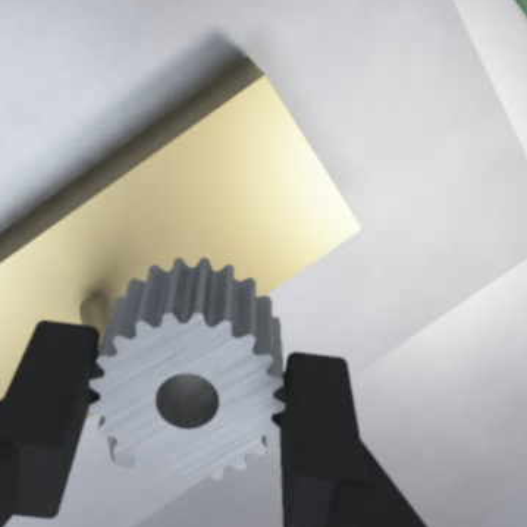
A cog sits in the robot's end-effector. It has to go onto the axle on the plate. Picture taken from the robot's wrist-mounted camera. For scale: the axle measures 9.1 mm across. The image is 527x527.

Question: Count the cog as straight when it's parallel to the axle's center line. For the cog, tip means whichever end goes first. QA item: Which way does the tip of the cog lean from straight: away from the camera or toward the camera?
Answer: The tip leans 7° away from the camera.

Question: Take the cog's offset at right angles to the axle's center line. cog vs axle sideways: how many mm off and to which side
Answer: 18.4 mm, right

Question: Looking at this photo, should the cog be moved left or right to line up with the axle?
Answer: It should be moved left.

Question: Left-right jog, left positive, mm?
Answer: 18.4 mm

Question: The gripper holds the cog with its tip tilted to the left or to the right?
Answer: The tip is tilted to the right.

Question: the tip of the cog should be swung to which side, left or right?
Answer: left

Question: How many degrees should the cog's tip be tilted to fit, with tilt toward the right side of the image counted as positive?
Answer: -13°

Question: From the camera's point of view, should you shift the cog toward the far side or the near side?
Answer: The far side

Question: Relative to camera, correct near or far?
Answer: Far

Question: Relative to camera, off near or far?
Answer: Near
